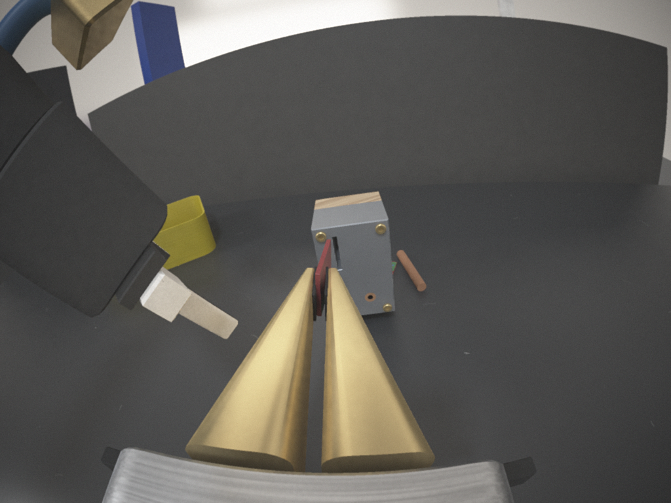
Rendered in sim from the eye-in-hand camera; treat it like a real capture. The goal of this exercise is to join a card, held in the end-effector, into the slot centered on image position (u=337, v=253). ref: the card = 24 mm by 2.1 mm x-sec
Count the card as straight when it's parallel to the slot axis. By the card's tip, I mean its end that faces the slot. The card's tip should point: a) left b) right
a
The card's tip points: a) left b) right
b
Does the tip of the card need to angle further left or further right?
Further left
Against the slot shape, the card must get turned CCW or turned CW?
CCW
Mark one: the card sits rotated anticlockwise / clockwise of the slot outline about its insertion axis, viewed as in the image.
clockwise
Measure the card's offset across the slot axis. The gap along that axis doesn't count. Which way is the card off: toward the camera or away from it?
Toward the camera, 17.1 mm.
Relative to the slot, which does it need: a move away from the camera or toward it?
away
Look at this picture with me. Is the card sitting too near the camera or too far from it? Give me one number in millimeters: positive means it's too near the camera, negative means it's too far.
+17.1 mm
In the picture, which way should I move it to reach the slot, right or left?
right
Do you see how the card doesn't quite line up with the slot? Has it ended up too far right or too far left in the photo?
It's ended up too far left.
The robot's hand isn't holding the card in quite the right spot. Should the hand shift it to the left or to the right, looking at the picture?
It should shift it to the right.
